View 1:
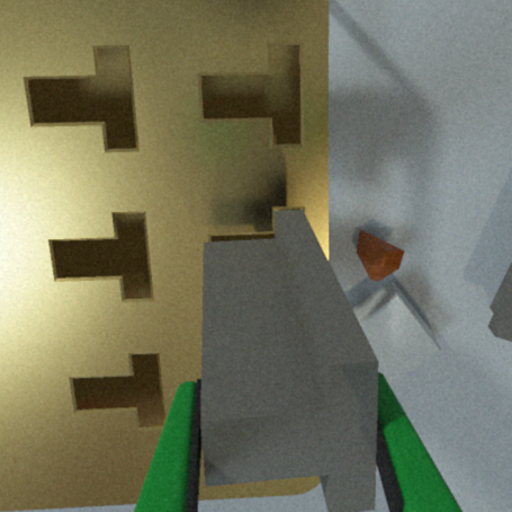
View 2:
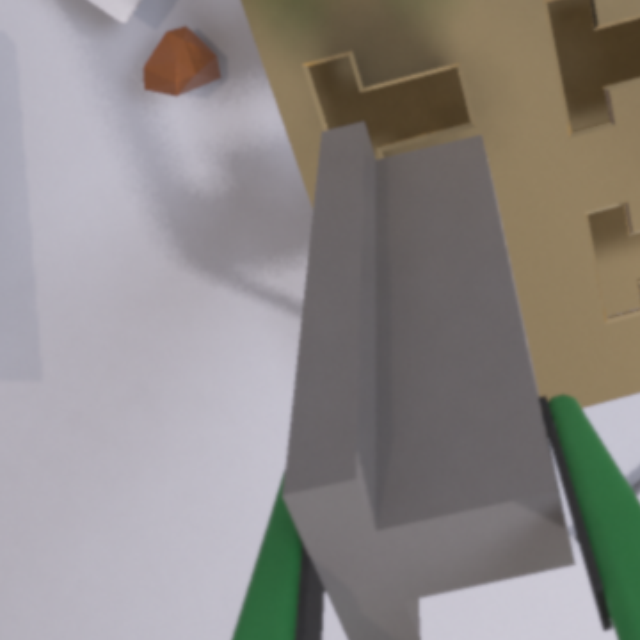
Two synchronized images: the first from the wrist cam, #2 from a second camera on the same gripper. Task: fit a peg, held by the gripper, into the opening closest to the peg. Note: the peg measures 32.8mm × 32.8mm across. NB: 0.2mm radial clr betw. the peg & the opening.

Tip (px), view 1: (254, 260)
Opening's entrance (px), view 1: (257, 253)
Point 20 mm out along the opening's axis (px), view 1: (257, 275)
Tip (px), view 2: (415, 180)
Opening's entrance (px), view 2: (396, 114)
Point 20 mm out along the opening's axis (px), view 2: (403, 147)
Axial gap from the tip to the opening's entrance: 23.3 mm
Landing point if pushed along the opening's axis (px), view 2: (407, 139)
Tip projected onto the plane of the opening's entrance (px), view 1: (254, 235)

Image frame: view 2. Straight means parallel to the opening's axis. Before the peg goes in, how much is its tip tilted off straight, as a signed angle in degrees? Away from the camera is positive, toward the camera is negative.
-3°

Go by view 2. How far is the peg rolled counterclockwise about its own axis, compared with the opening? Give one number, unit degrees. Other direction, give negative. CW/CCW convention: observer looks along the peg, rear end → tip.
0

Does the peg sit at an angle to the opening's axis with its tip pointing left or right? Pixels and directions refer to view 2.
Right

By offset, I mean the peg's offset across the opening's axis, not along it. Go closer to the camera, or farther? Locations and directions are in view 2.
Closer.

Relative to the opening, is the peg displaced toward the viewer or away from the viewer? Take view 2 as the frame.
Away from the viewer
